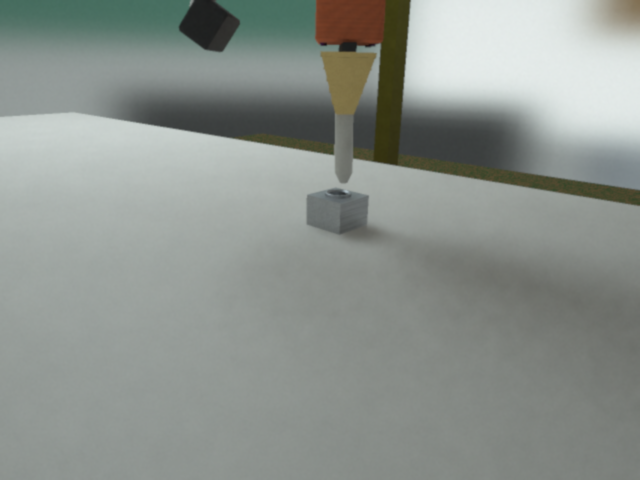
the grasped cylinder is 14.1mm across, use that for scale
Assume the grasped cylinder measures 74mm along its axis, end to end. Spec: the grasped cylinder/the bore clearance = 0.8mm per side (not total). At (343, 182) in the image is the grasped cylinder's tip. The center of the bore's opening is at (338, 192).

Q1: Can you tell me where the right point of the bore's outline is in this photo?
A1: (348, 192)
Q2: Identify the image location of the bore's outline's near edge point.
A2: (338, 194)
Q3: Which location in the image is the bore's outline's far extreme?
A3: (338, 189)
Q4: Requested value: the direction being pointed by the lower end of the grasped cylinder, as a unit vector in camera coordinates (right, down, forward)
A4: [0.00, 0.96, 0.27]
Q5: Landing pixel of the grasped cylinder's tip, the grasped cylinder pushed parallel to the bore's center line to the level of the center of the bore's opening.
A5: (343, 191)
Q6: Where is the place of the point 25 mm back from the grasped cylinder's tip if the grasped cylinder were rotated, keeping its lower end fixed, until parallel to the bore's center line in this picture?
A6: (344, 151)
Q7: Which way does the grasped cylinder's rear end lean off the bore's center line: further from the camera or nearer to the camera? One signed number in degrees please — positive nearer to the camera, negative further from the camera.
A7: -4
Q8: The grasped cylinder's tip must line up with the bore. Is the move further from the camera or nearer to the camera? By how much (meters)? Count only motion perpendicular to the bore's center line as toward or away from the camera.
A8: Hard to tell from this view: probably between 0.0140 m nearer and 0.0010 m nearer. I'd look again from closer, or from another side.
